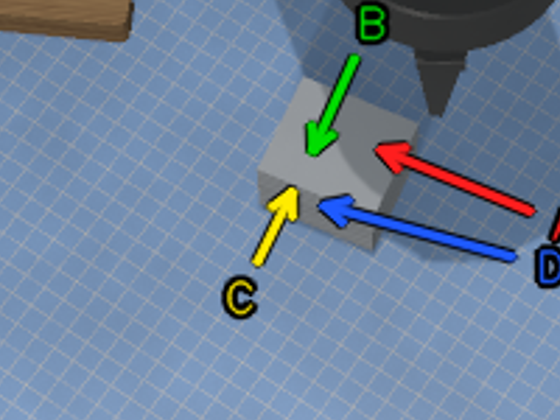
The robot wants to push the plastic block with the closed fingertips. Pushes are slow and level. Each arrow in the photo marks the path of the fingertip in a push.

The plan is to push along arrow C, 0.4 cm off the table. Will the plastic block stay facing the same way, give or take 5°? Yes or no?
No
